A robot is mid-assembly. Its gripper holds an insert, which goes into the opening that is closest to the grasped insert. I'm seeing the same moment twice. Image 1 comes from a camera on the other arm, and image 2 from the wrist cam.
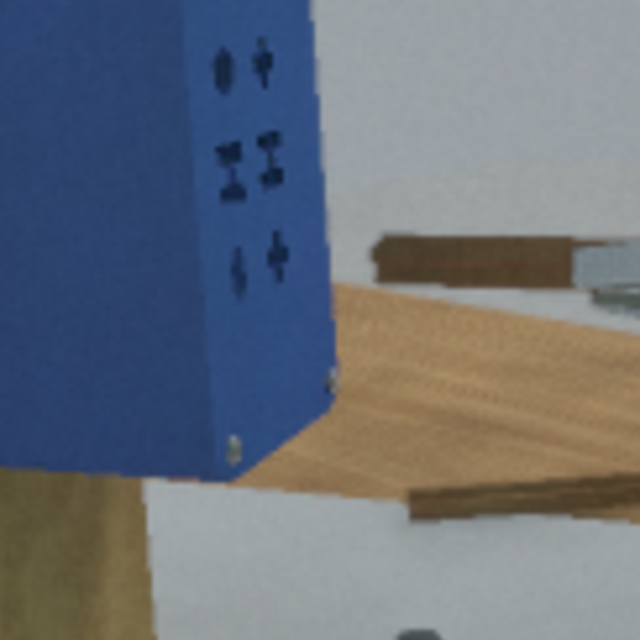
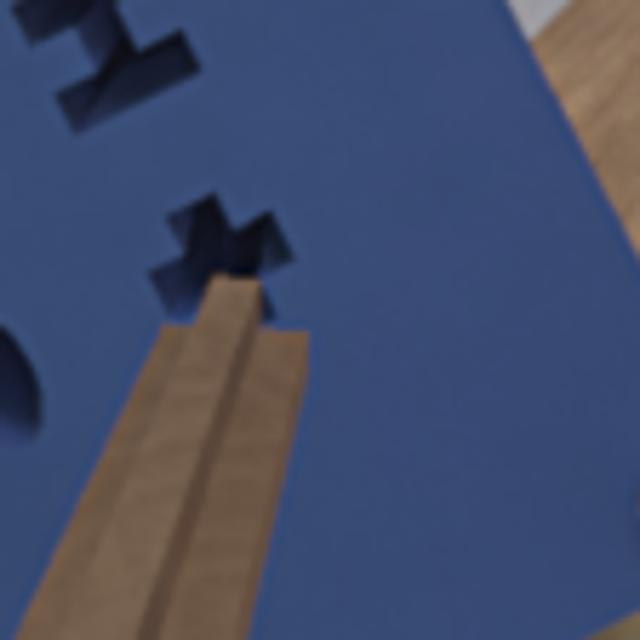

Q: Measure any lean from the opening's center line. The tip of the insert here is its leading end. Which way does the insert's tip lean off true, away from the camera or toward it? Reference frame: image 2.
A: Toward

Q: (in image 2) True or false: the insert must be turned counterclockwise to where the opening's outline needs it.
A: True

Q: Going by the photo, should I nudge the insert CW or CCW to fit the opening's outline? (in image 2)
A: Nudge it 28° CCW.

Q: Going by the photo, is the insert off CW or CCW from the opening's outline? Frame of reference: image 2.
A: It's off 28° CW.

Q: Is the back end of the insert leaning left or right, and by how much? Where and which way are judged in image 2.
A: Left, 4°

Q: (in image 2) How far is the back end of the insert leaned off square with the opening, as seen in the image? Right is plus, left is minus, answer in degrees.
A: -4°

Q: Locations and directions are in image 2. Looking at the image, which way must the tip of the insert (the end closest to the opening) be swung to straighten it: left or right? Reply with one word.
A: left

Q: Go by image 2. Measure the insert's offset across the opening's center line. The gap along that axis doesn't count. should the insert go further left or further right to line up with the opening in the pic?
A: further left

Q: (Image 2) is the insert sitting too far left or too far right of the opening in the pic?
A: too far right
